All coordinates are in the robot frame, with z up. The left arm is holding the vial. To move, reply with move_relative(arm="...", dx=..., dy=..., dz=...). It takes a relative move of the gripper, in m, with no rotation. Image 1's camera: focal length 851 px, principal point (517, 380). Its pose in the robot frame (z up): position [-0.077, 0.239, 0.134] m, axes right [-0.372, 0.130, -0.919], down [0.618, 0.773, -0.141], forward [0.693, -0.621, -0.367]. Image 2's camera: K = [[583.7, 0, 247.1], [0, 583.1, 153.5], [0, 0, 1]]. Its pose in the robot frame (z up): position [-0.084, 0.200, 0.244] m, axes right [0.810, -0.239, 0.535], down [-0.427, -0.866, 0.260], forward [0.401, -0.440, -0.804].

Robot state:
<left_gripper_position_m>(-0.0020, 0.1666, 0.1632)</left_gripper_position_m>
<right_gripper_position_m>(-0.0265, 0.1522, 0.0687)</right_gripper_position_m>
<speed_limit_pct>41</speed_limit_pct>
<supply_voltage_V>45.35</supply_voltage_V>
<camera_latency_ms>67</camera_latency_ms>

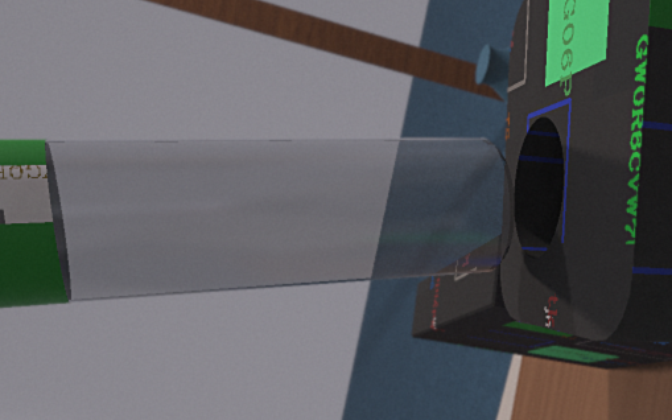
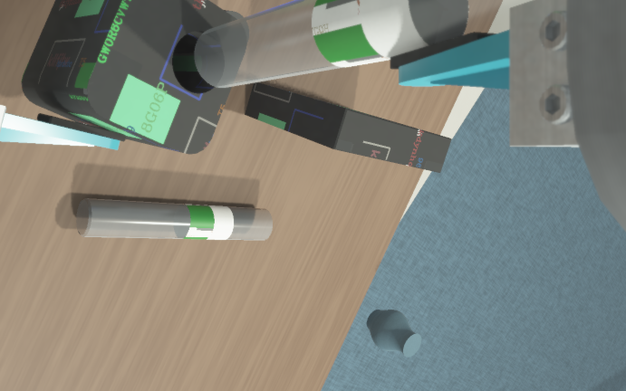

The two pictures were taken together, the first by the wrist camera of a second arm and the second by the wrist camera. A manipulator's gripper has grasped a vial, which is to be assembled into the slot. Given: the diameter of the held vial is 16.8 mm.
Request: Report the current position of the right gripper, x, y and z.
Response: (-0.0265, 0.1522, 0.0687)
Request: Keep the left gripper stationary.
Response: move_relative(arm="left", dx=0.0000, dy=0.0000, dz=0.0000)
